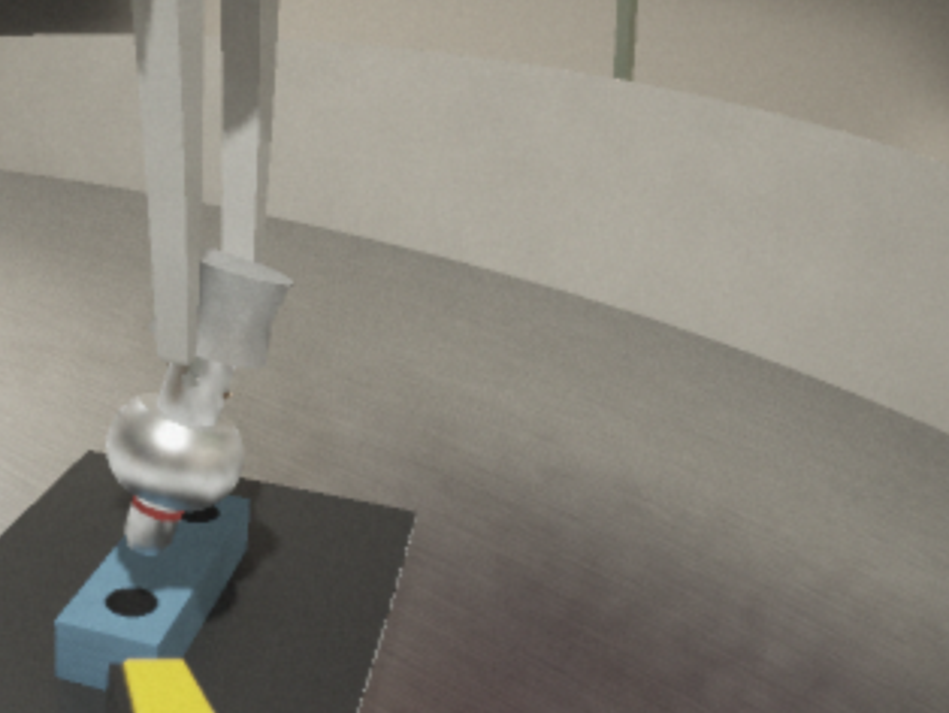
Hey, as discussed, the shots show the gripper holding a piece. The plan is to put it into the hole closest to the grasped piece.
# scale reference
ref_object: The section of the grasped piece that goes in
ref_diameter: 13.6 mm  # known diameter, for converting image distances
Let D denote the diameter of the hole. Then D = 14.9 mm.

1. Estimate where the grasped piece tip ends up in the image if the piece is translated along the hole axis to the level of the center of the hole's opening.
(142, 600)
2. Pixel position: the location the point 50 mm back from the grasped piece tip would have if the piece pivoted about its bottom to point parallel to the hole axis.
(146, 373)
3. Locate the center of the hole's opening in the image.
(131, 601)
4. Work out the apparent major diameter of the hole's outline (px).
53 px
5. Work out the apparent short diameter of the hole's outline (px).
29 px
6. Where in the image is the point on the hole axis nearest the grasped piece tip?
(132, 548)
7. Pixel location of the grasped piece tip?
(144, 547)
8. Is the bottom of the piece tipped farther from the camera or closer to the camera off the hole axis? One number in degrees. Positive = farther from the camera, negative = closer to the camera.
-4
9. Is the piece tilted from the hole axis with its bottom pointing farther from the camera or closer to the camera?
Closer
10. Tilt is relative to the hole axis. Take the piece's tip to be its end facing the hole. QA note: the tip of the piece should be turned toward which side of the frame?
Right
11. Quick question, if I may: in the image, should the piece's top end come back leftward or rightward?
It should come back 15° leftward.
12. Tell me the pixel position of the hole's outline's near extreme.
(131, 617)
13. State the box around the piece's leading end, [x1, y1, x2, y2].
[127, 538, 160, 555]
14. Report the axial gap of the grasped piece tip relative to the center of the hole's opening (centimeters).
1.73 cm
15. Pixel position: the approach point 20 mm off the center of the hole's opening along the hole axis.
(132, 539)
